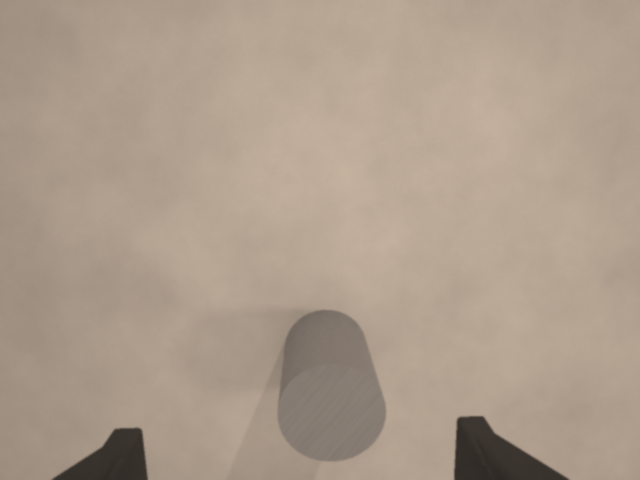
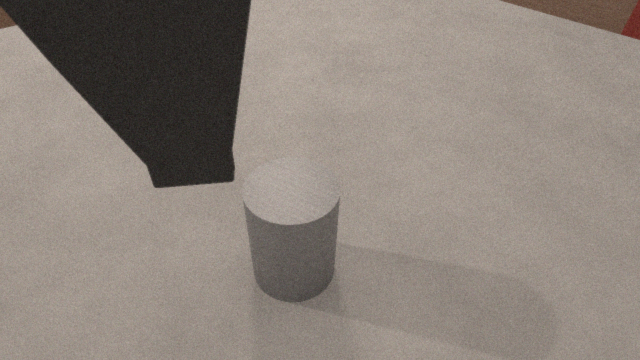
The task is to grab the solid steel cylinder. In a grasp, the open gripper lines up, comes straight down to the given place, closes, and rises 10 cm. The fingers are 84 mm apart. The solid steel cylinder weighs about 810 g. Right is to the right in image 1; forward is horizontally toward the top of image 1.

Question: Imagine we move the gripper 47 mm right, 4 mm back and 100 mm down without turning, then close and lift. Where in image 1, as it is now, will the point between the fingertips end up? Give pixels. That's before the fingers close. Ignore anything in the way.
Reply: [397, 322]

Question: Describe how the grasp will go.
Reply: A finger hits the solid steel cylinder on the way in.
